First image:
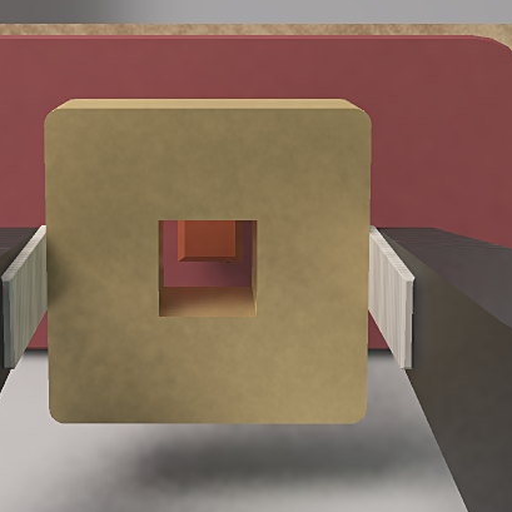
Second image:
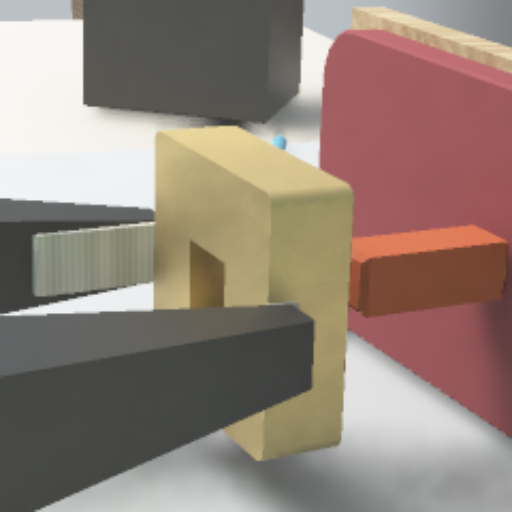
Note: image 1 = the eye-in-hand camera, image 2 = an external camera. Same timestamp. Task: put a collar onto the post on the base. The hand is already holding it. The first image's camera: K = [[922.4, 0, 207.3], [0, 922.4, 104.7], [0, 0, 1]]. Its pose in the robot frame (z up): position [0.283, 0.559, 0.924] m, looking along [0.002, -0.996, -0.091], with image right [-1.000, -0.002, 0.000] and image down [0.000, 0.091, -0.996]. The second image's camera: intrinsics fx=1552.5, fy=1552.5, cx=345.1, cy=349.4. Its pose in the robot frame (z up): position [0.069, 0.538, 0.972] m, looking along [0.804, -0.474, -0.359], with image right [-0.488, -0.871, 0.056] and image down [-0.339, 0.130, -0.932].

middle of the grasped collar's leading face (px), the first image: [207, 243]
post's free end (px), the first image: [209, 231]
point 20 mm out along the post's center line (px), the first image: [210, 264]
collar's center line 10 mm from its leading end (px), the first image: [207, 260]
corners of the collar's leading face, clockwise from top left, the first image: [60, 98], [354, 98], [350, 383], [65, 383]
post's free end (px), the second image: [347, 279]
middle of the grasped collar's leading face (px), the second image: [284, 280]
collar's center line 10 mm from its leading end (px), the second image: [229, 287]
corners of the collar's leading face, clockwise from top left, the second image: [231, 122], [356, 186], [341, 450], [225, 357]
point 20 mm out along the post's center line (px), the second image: [240, 292]
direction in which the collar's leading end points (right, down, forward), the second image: [0.87, -0.14, 0.47]
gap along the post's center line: 11.8 mm
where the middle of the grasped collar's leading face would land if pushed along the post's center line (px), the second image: [346, 272]
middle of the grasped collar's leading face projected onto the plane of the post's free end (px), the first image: [207, 225]

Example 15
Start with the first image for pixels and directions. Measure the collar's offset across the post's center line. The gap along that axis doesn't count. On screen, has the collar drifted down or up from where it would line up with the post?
Up

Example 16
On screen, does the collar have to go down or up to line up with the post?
Down

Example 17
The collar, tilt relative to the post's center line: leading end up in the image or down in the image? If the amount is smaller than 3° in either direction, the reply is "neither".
neither
